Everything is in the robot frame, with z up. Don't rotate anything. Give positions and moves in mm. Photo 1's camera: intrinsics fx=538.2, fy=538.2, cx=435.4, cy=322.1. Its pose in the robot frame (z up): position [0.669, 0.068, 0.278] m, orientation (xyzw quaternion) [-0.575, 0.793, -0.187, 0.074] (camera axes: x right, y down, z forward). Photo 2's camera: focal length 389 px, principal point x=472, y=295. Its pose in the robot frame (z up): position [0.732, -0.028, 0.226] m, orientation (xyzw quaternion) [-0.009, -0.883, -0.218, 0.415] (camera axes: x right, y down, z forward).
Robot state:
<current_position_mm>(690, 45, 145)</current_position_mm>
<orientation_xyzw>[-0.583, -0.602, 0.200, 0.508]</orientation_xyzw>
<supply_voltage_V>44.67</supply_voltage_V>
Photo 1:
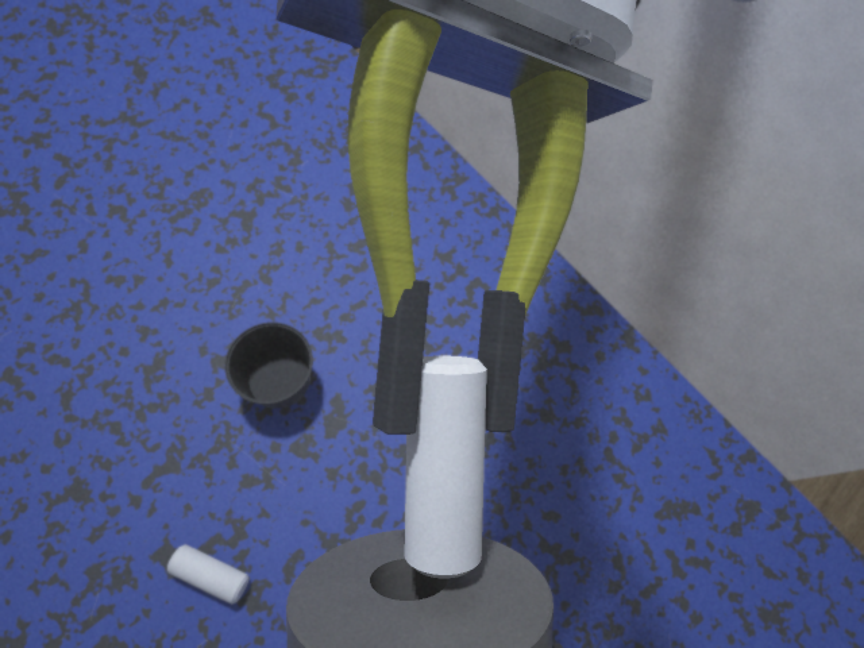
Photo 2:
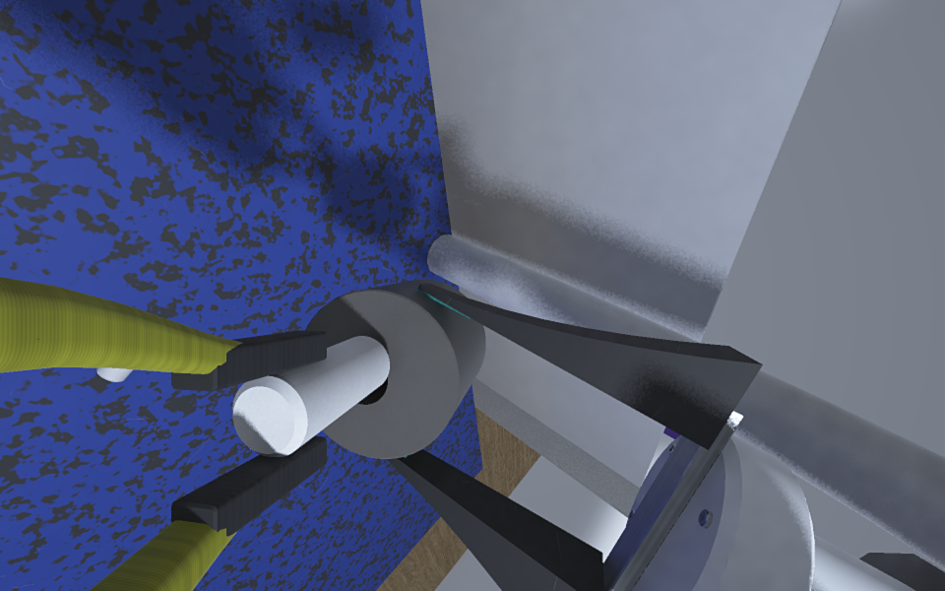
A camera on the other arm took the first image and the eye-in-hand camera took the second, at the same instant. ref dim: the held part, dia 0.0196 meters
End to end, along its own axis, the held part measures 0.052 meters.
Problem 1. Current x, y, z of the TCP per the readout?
(690, 45, 145)
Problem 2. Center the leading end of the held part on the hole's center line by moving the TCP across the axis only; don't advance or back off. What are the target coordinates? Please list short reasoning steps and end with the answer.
Now at (690, 45, 145)
Move by (3, 8, -1)
x: 690 + 3 = 693
y: 45 + 8 = 53
z: 145 - 1 = 144
So: (693, 53, 144)
